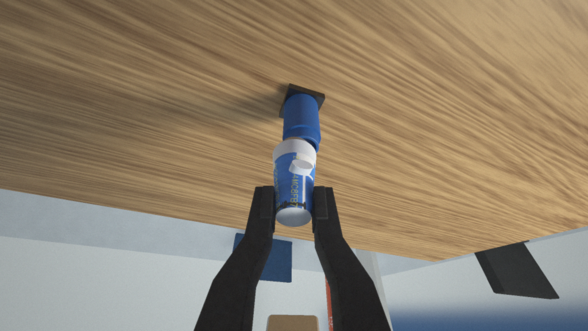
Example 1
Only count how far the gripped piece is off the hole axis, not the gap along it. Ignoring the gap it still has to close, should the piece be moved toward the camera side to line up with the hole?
No
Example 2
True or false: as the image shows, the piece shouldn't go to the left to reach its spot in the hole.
True
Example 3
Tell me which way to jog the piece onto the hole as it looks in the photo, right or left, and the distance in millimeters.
Right, 5.3 millimeters
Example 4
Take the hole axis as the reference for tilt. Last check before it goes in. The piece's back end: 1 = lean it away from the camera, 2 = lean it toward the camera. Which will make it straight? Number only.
1
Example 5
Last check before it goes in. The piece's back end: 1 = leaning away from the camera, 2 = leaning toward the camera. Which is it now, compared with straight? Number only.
2
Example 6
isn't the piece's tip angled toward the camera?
no
